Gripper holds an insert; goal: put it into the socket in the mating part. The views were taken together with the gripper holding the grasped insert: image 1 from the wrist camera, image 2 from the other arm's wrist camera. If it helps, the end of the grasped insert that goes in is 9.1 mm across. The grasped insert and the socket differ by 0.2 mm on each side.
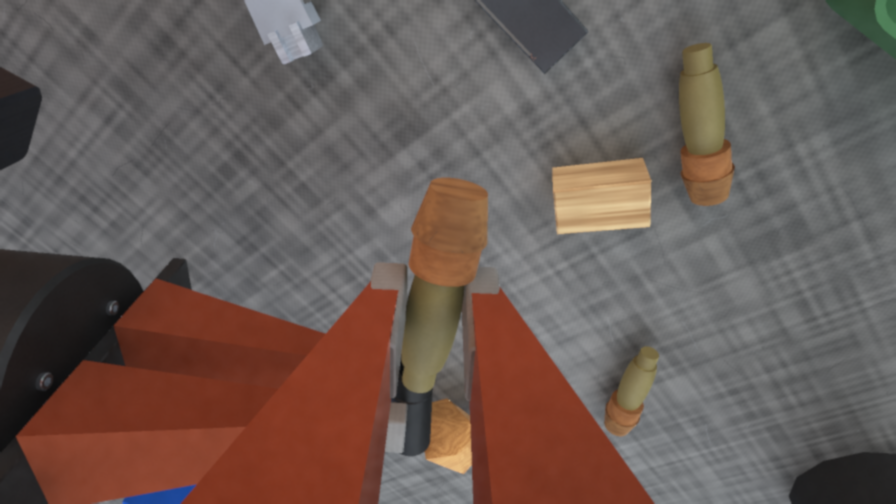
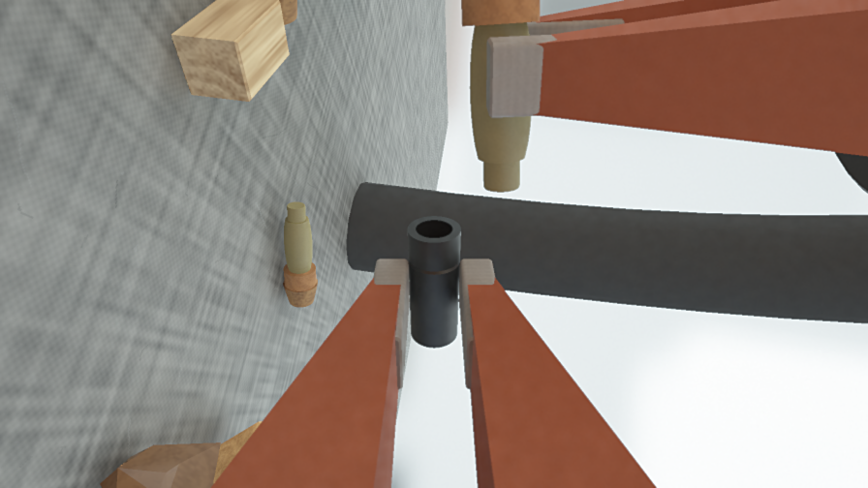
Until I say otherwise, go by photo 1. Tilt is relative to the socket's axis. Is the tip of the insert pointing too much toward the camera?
Yes
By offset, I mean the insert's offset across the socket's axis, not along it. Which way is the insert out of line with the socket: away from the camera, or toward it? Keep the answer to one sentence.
It is out of line toward the camera.
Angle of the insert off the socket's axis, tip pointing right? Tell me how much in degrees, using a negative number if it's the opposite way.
-8
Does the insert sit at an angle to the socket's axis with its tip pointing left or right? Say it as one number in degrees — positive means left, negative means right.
8
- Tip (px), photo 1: (418, 382)
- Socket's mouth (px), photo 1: (412, 367)
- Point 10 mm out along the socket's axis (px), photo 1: (412, 343)
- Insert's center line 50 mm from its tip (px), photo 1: (452, 222)
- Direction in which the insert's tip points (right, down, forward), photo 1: [-0.19, 0.87, 0.45]
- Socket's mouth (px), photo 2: (434, 228)
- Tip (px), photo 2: (501, 187)
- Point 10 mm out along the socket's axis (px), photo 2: (434, 193)
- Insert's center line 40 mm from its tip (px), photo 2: (500, 11)
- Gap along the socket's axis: 10.5 mm
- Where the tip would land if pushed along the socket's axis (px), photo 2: (498, 223)
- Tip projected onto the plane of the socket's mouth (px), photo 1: (417, 408)
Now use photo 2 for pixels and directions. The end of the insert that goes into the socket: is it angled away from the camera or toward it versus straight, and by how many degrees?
Toward the camera, 8°
